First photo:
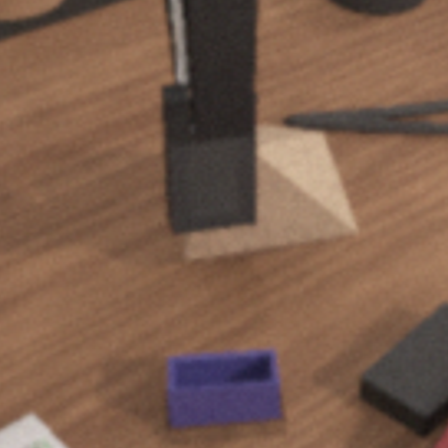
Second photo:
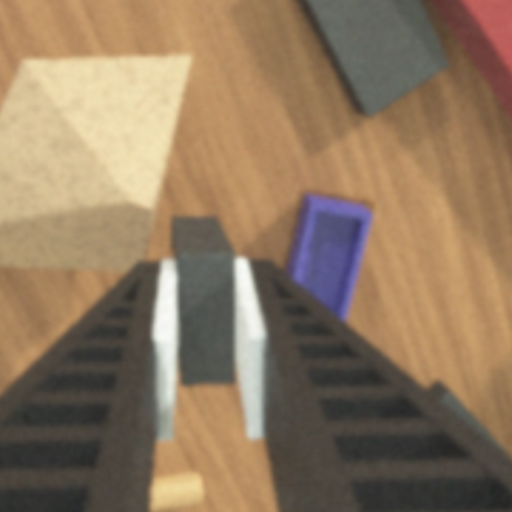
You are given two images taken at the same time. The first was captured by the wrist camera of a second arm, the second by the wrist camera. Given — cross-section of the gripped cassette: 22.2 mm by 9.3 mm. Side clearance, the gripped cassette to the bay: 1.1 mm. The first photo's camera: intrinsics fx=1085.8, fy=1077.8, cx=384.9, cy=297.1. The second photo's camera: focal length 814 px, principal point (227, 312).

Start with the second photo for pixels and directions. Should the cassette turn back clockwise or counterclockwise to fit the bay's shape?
clockwise

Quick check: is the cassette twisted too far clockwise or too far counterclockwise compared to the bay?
counterclockwise

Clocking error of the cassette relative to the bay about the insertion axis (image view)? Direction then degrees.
CCW 11 deg

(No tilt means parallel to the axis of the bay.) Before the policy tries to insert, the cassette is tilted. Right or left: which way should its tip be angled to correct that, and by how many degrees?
Right, 3 degrees

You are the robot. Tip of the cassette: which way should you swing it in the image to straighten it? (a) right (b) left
a

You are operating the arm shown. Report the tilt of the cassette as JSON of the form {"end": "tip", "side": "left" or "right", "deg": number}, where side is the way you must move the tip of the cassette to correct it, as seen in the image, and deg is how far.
{"end": "tip", "side": "right", "deg": 3}

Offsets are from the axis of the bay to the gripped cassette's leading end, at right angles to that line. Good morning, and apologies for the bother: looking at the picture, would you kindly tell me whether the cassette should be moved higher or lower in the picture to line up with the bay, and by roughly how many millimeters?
Lower, by 6.1 mm

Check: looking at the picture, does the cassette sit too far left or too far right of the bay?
Too far left

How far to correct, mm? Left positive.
-32.3 mm

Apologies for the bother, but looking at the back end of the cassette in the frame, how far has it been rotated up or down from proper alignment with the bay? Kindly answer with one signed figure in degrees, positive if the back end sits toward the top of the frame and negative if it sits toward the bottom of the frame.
+2°

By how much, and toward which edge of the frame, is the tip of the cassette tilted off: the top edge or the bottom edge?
2° toward the bottom edge

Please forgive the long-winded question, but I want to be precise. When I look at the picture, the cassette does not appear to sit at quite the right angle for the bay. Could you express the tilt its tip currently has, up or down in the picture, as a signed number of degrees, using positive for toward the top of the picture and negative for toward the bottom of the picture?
-2°
